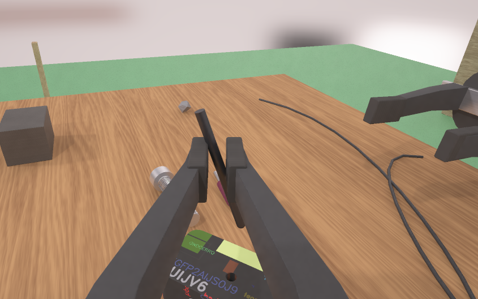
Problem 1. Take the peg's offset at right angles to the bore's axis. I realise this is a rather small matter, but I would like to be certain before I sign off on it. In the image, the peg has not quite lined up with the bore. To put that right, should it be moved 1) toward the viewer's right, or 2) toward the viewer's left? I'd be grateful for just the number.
2

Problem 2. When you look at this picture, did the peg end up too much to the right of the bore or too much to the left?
right

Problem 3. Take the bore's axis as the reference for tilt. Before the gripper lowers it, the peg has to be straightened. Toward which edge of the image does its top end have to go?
Right
